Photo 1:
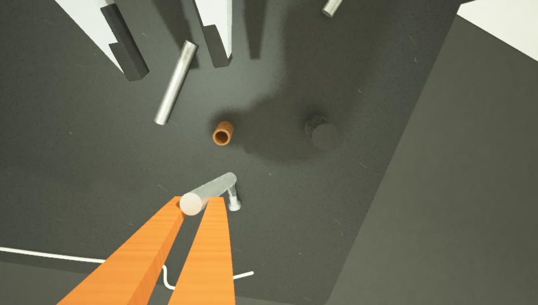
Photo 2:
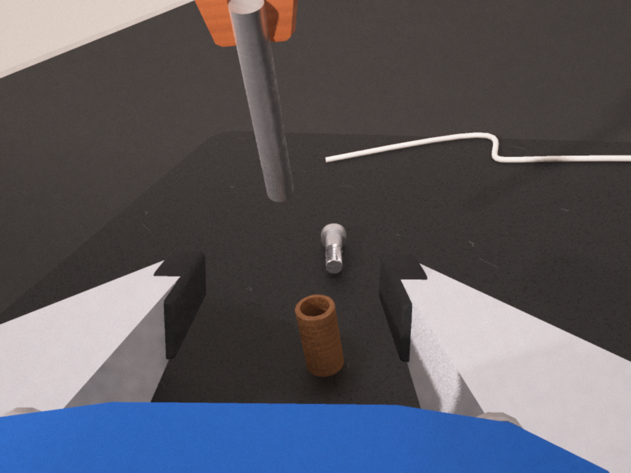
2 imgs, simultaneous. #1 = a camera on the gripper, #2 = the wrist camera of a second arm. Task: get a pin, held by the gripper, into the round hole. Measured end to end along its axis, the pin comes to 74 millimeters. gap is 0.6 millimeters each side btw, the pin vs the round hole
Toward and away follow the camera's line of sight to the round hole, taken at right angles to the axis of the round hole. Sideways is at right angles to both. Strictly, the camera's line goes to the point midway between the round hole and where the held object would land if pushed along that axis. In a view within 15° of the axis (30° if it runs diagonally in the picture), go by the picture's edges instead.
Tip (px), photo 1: (229, 179)
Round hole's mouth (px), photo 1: (221, 137)
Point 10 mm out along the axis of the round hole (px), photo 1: (219, 141)
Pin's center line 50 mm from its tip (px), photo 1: (208, 192)
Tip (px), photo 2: (280, 191)
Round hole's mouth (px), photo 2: (314, 306)
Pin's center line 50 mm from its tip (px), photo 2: (259, 77)
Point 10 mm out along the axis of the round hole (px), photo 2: (310, 284)
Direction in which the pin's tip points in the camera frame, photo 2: [0.08, 0.62, 0.78]
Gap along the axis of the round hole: 36.8 mm
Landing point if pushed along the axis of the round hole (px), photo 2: (296, 274)
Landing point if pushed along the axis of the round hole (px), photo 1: (234, 159)

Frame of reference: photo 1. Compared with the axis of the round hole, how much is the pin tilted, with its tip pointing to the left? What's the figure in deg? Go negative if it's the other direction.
-12.0

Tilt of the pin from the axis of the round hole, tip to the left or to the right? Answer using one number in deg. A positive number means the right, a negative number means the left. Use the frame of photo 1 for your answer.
12.0

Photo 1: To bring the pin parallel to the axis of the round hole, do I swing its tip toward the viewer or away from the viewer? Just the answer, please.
Toward

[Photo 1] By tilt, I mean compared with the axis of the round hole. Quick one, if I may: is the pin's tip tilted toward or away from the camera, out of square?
Away

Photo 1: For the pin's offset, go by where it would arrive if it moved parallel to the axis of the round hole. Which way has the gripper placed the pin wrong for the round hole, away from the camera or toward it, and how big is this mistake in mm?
Away from the camera, 14.9 mm.

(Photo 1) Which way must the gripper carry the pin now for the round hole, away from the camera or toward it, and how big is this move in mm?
Toward the camera, 14.9 mm.

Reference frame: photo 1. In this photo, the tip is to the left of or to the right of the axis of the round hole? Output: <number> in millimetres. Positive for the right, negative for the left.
16.3
